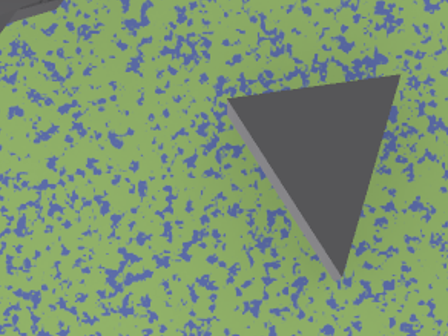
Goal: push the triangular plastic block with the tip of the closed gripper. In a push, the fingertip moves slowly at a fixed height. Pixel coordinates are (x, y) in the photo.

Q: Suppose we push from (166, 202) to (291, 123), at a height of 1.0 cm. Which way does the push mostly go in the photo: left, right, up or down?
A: right

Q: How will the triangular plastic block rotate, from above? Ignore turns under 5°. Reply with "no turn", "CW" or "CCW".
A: CW
